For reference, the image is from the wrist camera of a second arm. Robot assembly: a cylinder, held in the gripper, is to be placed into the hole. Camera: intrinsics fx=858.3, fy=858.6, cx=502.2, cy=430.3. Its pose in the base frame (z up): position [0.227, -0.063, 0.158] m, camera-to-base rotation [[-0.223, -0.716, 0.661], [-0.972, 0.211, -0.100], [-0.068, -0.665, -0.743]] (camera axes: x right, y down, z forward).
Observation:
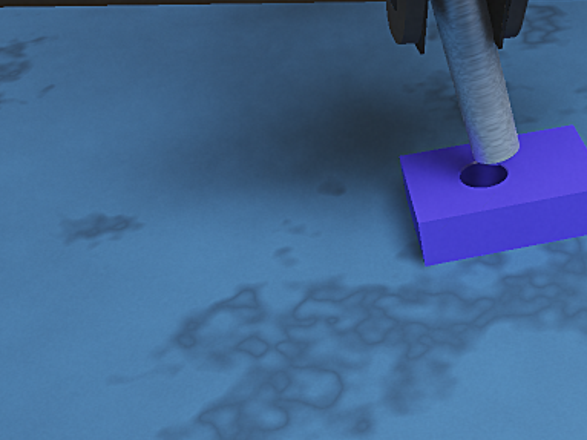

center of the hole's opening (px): (483, 173)
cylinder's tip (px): (497, 156)
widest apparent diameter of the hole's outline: 48 px
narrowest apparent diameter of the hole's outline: 26 px
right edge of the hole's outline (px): (507, 171)
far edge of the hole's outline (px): (482, 160)
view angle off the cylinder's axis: 61.2°
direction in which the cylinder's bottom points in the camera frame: [0.22, 0.66, 0.72]
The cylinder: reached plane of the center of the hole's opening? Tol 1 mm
no
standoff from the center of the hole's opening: 9 mm
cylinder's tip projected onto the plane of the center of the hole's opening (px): (499, 183)
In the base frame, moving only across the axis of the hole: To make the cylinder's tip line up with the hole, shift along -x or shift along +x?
+x
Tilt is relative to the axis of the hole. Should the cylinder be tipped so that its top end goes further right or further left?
right
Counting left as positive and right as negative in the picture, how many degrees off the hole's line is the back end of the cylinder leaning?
8.8°
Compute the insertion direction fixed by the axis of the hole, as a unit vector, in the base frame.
[0.00, 0.00, -1.00]
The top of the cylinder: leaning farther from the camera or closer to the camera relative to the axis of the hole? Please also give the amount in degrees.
farther, 1.3°
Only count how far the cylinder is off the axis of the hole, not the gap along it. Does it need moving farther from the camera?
Yes.
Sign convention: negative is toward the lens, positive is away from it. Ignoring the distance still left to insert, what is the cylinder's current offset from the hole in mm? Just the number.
-6
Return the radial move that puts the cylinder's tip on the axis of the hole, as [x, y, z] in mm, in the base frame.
[6.9, 3.5, 0.0]
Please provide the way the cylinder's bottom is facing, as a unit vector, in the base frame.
[-0.05, -0.15, -0.99]
